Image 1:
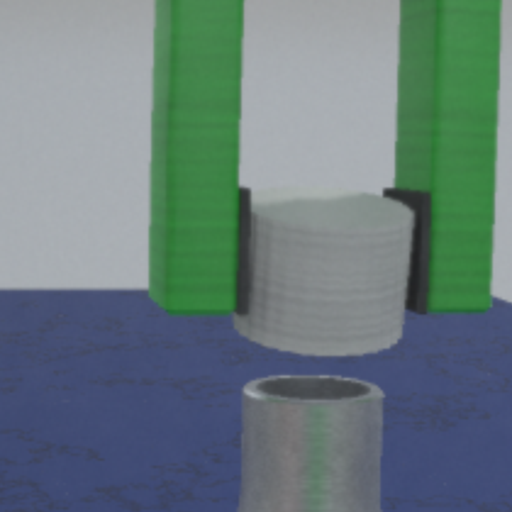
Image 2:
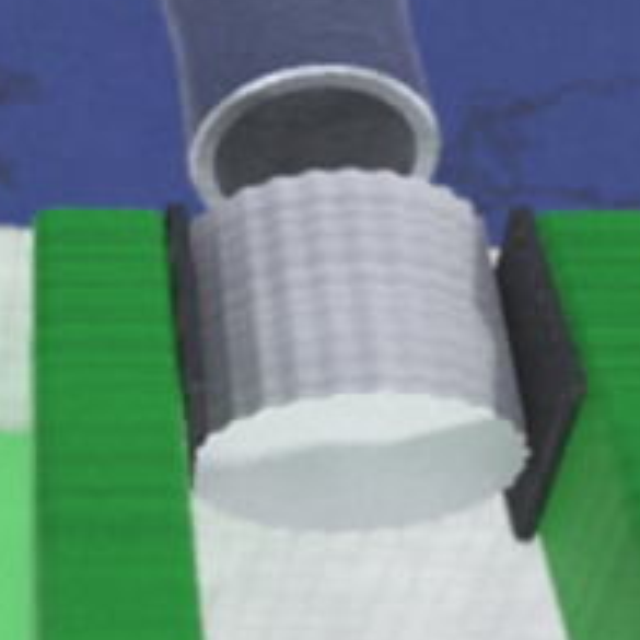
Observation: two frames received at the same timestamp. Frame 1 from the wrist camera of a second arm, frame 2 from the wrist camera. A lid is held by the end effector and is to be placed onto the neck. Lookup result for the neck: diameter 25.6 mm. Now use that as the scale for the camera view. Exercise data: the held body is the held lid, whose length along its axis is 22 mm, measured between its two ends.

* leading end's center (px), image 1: x=317, y=326
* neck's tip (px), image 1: x=313, y=387
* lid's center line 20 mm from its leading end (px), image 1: x=325, y=218
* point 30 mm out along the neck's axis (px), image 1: x=318, y=222
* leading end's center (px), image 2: x=328, y=255
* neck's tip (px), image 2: x=314, y=160
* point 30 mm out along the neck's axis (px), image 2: x=359, y=400
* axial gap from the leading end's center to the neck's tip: 11.5 mm
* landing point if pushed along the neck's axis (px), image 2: x=312, y=171
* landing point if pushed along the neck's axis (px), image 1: x=315, y=389
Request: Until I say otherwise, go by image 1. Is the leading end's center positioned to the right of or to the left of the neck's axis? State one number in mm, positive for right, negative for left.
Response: 0.4
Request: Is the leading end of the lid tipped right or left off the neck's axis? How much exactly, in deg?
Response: left, 3 deg
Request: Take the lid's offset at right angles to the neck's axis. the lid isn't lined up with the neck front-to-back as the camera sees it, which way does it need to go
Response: back, away from the camera
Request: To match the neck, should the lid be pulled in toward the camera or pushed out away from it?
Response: Pushed out
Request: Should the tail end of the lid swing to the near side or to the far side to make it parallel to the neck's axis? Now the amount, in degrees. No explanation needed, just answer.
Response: far side, 10 deg
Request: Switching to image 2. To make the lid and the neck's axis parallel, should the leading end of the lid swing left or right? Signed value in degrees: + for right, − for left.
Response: -3
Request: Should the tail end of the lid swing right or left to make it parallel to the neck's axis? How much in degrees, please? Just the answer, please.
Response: right, 3 deg
